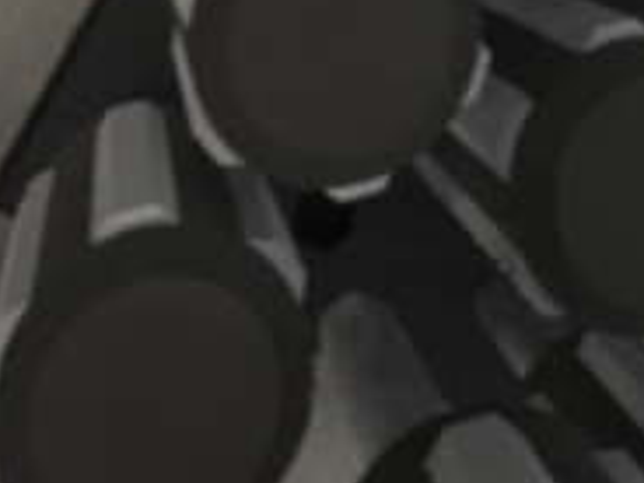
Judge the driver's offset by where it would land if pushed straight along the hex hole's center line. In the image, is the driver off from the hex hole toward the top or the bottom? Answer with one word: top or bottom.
top
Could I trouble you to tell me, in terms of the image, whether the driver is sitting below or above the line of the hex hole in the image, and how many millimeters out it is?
Above, 1.9 mm
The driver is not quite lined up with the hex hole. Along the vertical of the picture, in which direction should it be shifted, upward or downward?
Downward
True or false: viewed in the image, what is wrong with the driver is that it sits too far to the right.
False
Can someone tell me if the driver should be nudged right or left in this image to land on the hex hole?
It should be nudged right.
